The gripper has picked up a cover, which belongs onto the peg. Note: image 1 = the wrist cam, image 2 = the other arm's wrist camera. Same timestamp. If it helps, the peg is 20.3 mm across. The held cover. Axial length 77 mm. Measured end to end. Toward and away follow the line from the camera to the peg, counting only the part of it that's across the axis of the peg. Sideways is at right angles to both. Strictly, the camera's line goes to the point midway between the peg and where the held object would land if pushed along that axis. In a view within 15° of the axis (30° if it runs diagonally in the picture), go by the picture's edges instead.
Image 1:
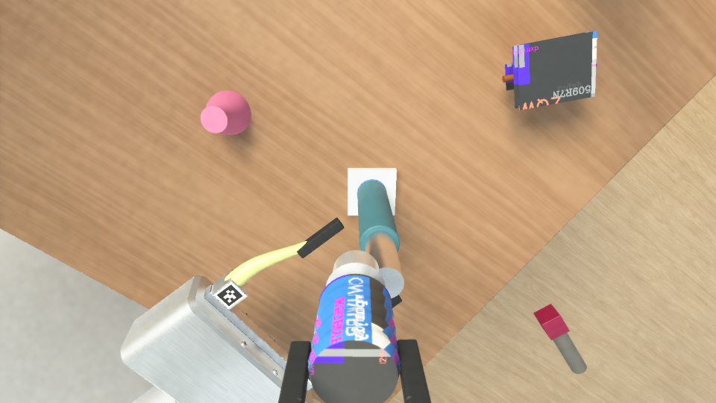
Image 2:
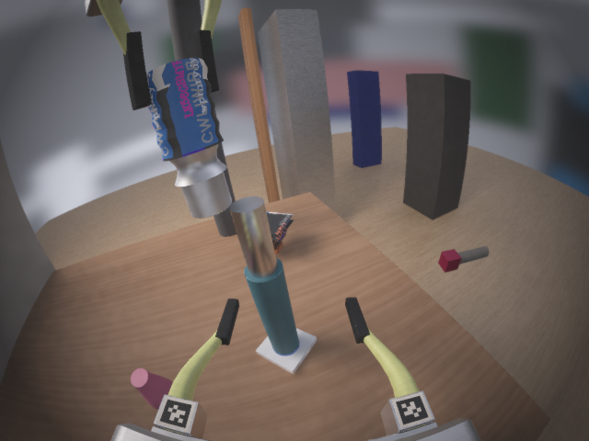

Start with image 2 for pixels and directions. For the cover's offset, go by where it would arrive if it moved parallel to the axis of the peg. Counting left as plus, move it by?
-19.8 mm

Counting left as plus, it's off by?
19.8 mm

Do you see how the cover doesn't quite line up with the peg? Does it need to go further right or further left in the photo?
It needs to go further right.

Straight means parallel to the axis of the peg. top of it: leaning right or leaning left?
left

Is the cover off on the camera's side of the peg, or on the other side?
the camera's side

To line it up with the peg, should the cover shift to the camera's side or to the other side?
the other side
